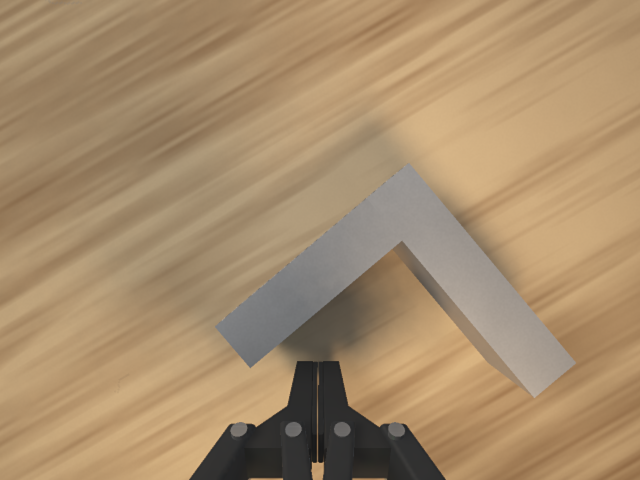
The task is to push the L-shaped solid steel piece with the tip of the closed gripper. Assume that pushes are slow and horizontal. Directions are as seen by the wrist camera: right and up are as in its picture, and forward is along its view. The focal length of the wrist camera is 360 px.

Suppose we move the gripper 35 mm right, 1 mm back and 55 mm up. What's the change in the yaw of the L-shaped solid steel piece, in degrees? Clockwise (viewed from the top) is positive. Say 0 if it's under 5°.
0

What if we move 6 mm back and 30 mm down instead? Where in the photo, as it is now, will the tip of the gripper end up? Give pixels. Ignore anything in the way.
[317, 468]

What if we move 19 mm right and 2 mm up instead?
[369, 369]

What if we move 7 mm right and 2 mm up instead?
[336, 370]

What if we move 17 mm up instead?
[318, 326]

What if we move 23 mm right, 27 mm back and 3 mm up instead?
[396, 399]
